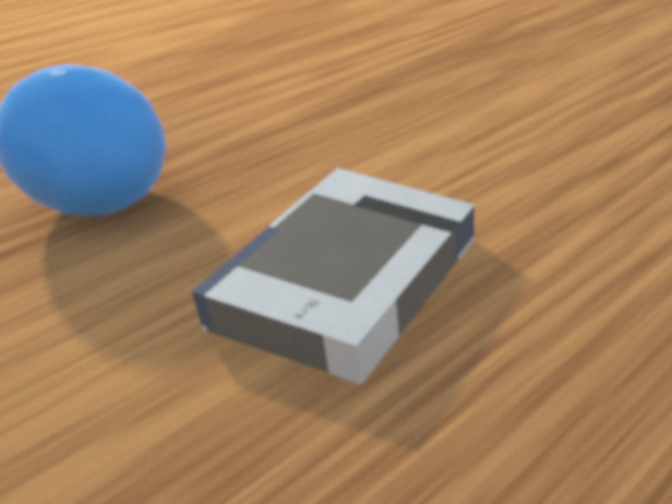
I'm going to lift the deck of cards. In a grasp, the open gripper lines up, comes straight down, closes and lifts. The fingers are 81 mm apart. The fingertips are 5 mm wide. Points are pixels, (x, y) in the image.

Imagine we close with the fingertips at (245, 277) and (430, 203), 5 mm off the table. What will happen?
A finger hits the deck of cards on the way in.
